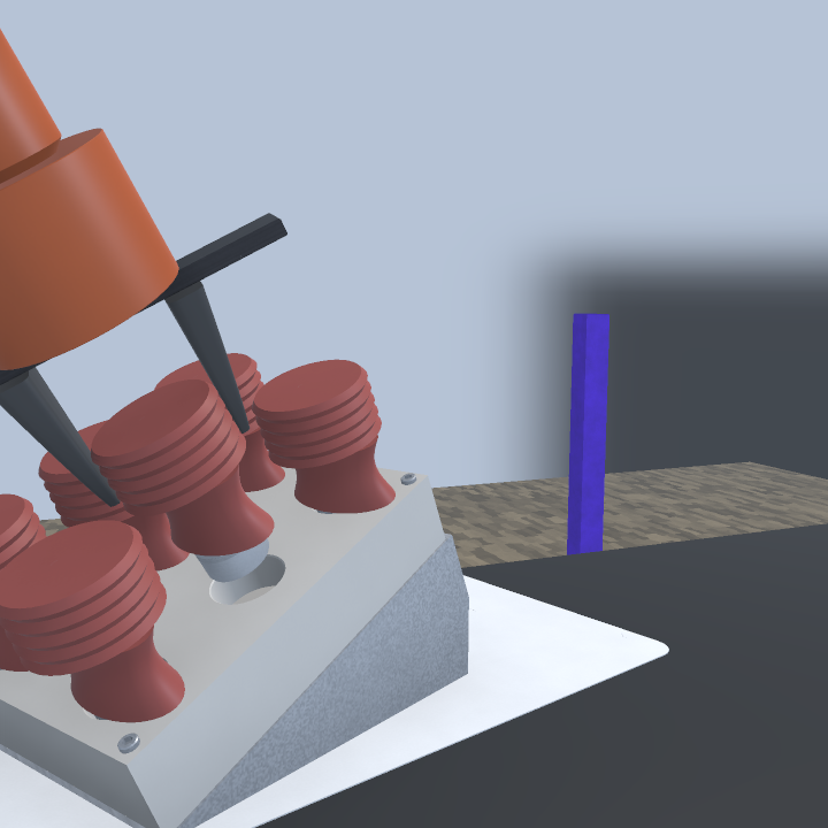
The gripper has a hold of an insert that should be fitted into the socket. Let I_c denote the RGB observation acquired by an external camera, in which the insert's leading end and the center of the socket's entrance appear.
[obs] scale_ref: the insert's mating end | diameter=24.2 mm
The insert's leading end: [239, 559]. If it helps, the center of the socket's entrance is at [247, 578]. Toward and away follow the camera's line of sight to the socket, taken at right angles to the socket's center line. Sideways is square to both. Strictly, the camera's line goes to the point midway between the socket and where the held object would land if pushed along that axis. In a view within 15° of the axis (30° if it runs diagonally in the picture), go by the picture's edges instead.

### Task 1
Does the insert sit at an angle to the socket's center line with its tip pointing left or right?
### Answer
Right

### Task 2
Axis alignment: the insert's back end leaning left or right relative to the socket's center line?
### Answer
Left

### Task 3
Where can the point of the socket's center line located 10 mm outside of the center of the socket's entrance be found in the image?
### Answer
[238, 556]

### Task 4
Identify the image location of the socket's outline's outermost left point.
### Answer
[210, 594]

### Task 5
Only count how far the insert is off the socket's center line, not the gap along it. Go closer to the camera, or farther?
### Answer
Closer.

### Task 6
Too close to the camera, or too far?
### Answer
Too far.

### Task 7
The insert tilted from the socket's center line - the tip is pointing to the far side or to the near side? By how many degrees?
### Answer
Far side, 1 degree

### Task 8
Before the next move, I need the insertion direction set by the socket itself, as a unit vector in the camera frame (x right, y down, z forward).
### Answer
[0.24, 0.87, 0.42]

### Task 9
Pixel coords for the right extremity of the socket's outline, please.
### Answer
[283, 563]

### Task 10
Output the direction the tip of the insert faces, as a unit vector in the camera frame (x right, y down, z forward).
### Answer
[0.37, 0.81, 0.47]

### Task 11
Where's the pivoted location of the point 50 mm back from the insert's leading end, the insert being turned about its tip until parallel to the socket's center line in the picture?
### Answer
[191, 439]

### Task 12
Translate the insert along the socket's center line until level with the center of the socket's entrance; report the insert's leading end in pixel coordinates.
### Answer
[246, 575]
